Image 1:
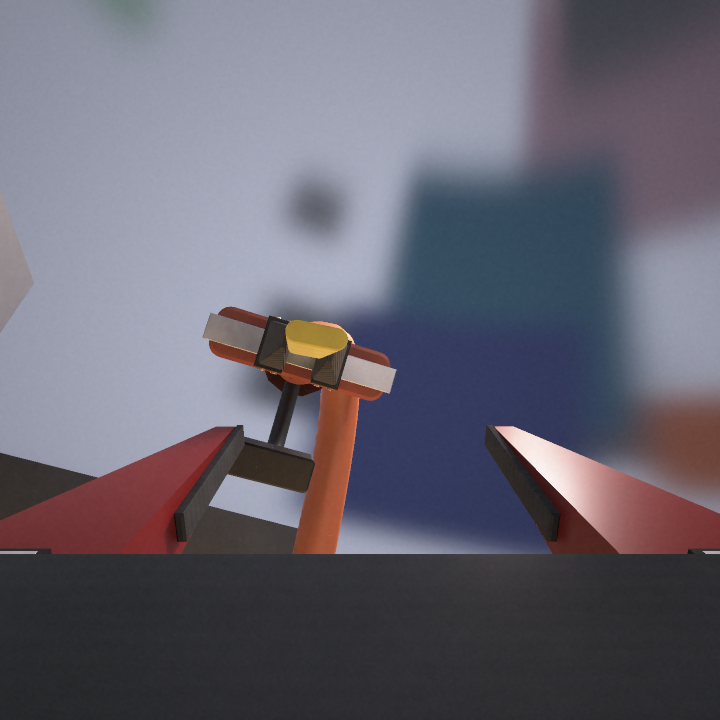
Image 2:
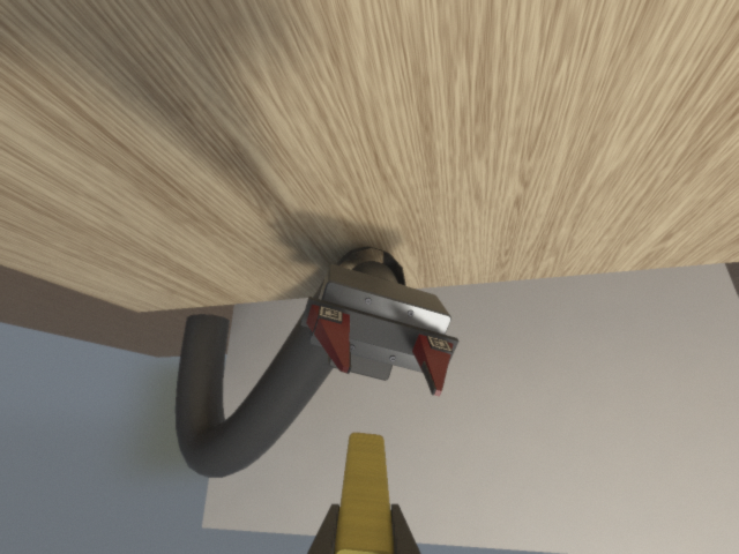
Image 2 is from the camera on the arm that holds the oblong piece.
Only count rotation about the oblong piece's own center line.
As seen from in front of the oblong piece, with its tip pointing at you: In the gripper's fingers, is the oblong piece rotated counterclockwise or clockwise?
Counterclockwise
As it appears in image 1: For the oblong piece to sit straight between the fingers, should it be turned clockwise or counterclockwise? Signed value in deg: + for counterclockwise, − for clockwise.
-6
